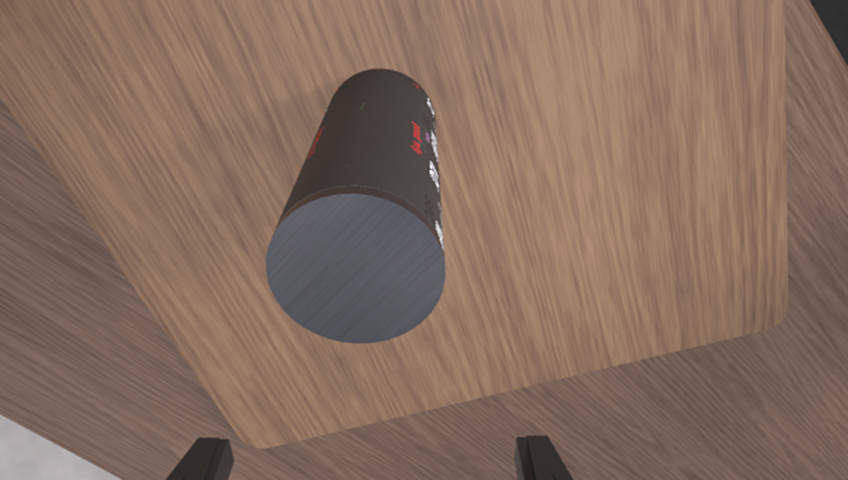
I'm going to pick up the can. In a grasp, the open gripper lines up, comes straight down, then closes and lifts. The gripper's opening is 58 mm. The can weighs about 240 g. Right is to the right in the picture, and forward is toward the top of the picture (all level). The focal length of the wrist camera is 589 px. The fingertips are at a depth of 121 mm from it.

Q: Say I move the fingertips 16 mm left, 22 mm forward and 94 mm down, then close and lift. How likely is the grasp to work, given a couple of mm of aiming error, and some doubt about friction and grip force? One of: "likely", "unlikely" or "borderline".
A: unlikely

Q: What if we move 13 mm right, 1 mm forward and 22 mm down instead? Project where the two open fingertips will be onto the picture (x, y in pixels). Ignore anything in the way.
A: [313, 371] and [558, 370]

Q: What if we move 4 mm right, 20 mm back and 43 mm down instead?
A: [300, 375] and [503, 374]

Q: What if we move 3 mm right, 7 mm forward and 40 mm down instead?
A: [280, 303] and [506, 302]

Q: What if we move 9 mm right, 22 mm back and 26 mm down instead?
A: [309, 425] and [530, 424]
